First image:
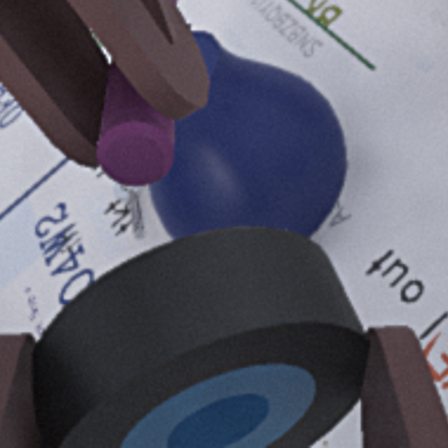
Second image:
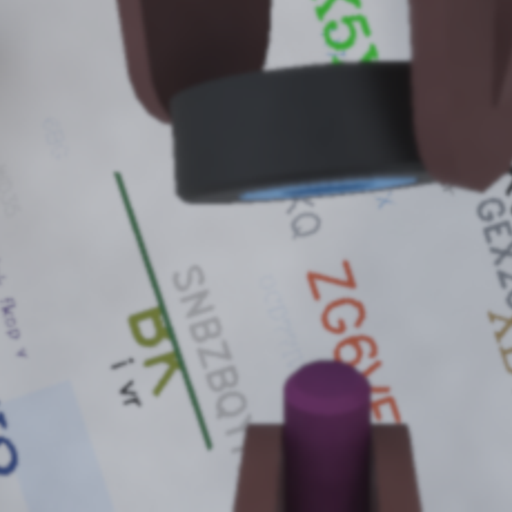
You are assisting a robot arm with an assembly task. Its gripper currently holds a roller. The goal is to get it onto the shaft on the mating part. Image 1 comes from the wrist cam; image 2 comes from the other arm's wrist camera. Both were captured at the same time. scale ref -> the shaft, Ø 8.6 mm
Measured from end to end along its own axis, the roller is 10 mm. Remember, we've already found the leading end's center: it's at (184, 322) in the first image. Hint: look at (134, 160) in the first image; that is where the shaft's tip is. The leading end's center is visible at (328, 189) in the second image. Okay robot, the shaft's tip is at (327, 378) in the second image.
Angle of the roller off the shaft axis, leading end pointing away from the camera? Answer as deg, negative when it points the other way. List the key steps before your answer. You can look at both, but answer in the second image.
If it were straight, the roller would be seen about 69° from end-on
It's seen about 93° from end-on
Its back end leans 93 - 69 = 24° away from the camera, so its leading end points toward the camera
=> -24

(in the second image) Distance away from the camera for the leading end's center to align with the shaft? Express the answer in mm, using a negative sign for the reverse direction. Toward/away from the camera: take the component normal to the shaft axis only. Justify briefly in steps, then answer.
The second image: leading end at (328, 189), shaft at (327, 378)
The first image: leading end at (184, 322), shaft at (134, 160)
Let g be the gap along the axis, d the offset away from the second image's camera, and s the offset to the right in the second image
s ≈ 0.1 mm
In the second image it looks 18.2 mm out along the axis: 0.85 g + 0.53 d = 18.2
In the first image it looks 6.4 mm across the axis (right is positive): 0.63 d - 0.78 s = 6.4
Solving: g = 15.0 mm, d = 10.3 mm
=> -10.3

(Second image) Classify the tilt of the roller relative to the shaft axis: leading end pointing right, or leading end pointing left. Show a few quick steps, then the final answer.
Leading end at (328, 189)
10 mm back along its center line: (319, 95)
If it were straight, that would be at (328, 97)
The difference has a component of 9.1 px left
At about 9.49 px/mm, that's 9.1 / 9.49 = 1.0 mm
Its back end leans asin(1.0 / 10) = 6° that way, so its leading end points right
=> right
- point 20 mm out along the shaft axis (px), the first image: (123, 289)
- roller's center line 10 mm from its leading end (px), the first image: (217, 421)
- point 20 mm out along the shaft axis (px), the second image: (327, 180)
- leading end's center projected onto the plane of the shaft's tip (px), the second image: (328, 323)
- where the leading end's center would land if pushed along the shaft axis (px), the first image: (185, 223)

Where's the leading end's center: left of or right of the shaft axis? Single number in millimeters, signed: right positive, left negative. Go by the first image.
6.0

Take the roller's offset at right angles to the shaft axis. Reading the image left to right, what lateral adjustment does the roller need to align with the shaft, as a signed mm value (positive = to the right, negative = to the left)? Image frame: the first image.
-6.0 mm
